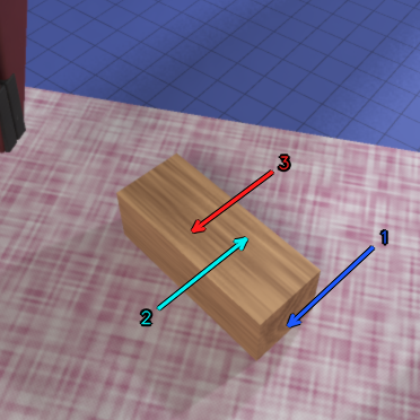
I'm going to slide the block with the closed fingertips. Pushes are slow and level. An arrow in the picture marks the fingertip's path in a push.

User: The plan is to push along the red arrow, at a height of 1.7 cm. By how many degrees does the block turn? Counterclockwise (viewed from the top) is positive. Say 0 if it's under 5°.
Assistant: 31
